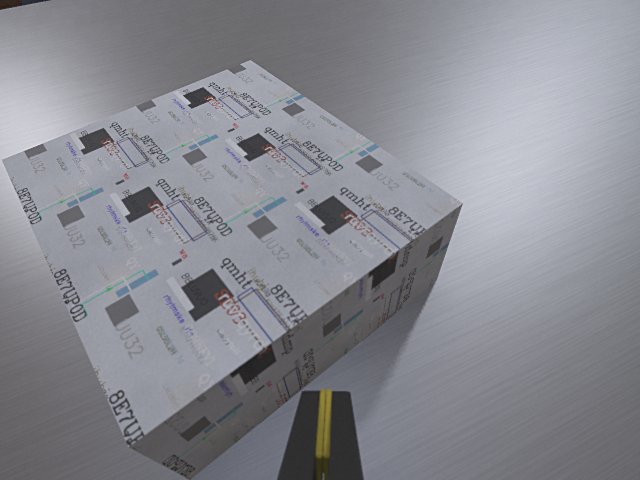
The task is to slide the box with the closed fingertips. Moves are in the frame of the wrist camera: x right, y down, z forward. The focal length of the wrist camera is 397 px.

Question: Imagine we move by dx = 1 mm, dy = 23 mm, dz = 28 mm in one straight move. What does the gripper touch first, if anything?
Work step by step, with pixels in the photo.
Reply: Path of the gripper's tip: (326, 399) to (328, 428)
Height above the table: 48 mm to 12 mm
Nothing is in the way.
Answer: Nothing

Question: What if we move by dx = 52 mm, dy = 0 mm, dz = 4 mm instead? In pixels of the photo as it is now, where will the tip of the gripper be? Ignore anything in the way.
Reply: (477, 395)

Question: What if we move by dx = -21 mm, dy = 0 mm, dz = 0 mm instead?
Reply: (264, 399)

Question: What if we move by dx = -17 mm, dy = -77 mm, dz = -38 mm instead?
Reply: (258, 145)
